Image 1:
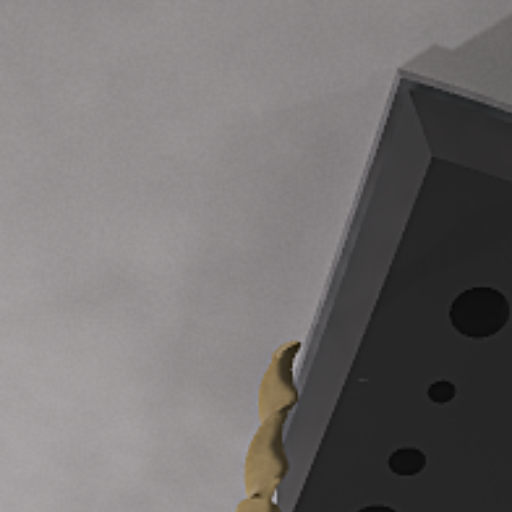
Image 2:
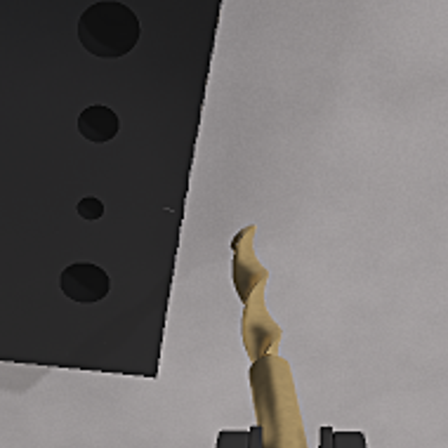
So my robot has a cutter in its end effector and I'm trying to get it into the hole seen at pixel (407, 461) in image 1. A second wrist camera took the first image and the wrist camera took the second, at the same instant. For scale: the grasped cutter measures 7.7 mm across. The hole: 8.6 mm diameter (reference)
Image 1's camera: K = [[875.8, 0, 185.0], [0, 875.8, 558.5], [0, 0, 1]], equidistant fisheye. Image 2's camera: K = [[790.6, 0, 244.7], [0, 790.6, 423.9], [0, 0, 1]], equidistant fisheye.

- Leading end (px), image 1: (286, 351)
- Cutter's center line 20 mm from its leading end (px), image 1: (275, 415)
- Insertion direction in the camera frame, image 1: [0.10, -0.75, 0.65]
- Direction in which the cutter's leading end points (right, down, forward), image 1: [0.18, -0.76, 0.63]
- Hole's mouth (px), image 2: (98, 124)
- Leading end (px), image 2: (243, 237)
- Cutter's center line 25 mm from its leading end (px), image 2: (256, 304)
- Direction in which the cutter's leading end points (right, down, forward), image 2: [-0.11, -0.72, 0.69]
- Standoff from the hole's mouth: 2 mm
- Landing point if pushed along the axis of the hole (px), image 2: (243, 233)
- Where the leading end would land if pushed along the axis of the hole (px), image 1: (286, 347)

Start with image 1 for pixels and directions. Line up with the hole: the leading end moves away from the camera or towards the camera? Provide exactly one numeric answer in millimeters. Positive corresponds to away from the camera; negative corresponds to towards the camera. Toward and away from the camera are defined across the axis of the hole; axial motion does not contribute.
33

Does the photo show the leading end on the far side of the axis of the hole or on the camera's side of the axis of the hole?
Camera's side

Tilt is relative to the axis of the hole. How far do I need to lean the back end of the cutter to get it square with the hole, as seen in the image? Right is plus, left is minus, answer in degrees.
5°

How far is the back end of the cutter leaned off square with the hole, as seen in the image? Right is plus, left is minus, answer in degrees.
-5°

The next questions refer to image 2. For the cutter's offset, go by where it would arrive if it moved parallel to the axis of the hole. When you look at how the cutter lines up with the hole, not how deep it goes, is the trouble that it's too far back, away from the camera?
Yes
